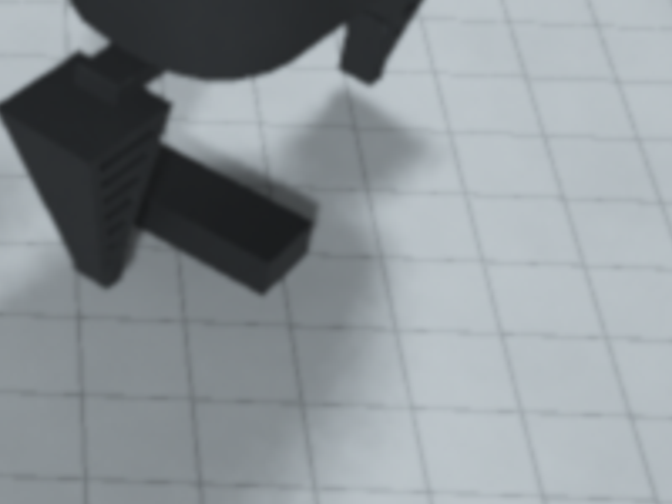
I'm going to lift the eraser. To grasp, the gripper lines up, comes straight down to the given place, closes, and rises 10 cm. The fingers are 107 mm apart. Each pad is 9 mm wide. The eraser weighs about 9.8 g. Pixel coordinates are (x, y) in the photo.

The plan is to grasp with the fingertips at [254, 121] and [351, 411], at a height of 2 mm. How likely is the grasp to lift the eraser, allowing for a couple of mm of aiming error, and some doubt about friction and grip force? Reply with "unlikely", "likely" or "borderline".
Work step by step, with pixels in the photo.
Way in: clear.
The fingers overlap it by 9 mm from their tips.
They meet a corner or a slope.
That's too steep for friction to hold.
Answer: unlikely
